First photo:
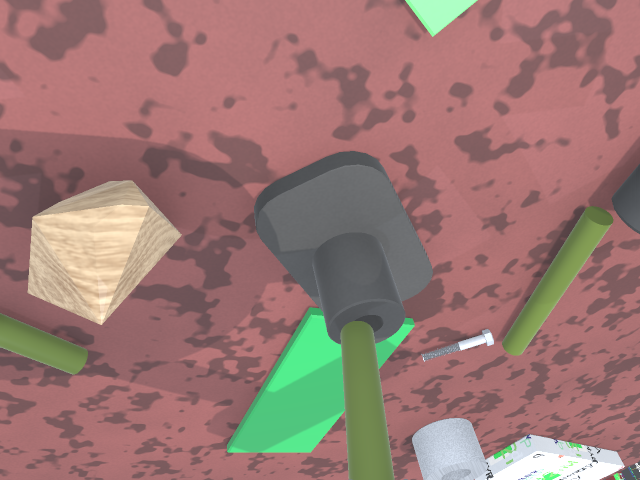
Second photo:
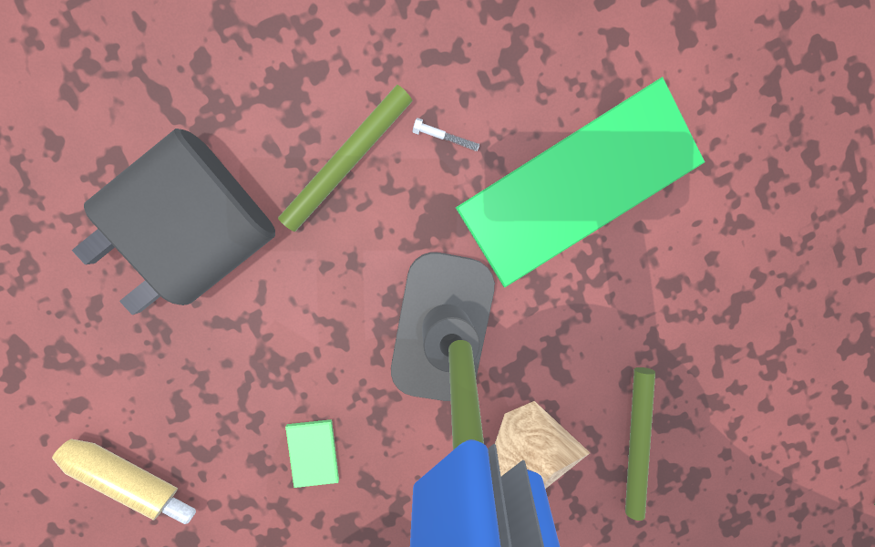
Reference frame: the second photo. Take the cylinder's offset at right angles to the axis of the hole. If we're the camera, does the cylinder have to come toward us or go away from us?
toward us
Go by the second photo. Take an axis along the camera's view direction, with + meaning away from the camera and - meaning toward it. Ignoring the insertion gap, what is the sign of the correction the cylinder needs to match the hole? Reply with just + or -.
-
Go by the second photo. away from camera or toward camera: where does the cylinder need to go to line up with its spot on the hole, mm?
toward camera, 1.7 mm
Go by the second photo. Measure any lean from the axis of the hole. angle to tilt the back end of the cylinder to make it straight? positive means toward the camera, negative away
+19°
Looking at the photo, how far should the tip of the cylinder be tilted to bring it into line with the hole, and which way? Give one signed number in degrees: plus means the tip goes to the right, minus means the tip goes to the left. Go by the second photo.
-9°
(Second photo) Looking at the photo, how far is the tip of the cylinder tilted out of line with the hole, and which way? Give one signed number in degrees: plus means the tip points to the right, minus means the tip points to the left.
9°
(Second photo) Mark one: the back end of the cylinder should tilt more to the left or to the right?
right
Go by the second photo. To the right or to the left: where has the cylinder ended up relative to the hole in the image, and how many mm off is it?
To the right, 2.2 mm
